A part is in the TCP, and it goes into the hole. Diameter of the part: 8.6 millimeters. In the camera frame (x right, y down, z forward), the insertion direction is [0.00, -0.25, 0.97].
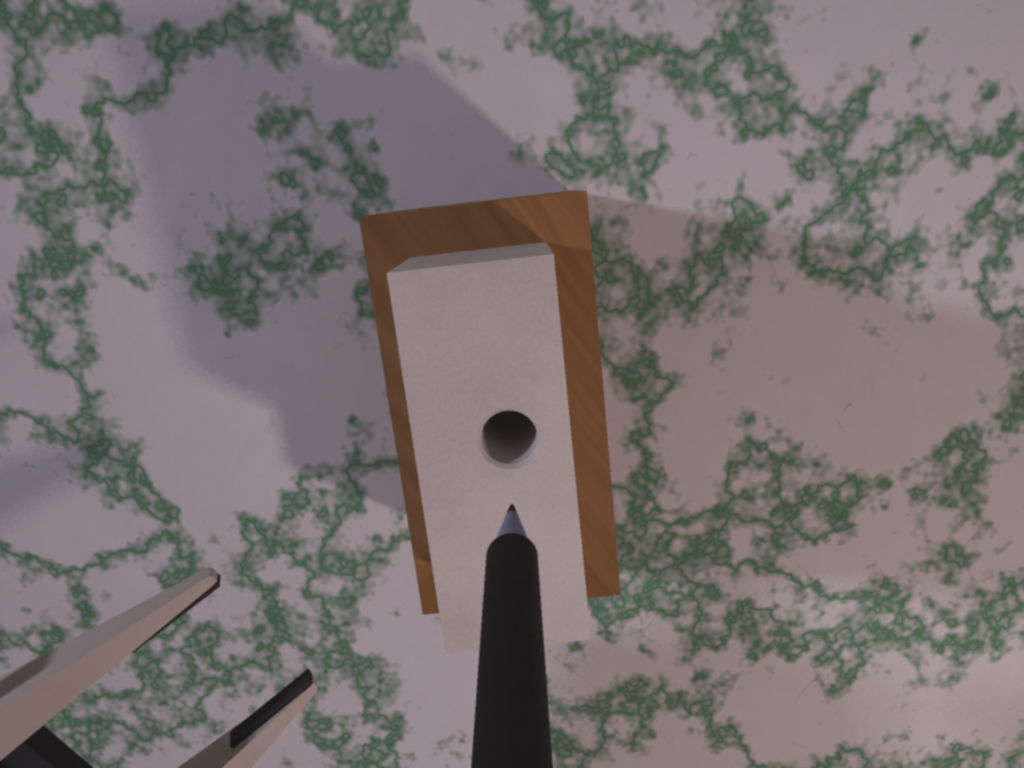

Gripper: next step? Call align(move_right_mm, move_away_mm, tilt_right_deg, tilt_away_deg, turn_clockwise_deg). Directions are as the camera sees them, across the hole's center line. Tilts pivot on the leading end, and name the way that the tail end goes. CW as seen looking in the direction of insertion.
align(-0.6, 0.4, 0, 0, 0)

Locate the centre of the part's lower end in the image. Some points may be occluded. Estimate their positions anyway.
(511, 506)

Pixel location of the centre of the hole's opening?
(509, 438)

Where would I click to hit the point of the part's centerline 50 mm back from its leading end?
(511, 670)

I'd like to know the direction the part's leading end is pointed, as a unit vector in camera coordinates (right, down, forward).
[0.00, -0.25, 0.97]

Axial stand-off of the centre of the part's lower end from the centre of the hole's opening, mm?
40.7 mm

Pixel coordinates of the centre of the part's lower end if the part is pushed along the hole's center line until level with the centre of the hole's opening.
(511, 437)

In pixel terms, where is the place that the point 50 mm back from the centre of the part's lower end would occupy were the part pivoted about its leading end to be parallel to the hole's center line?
(511, 670)

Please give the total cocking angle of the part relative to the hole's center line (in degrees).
0.0°

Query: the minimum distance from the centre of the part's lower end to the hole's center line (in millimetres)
0.8 mm
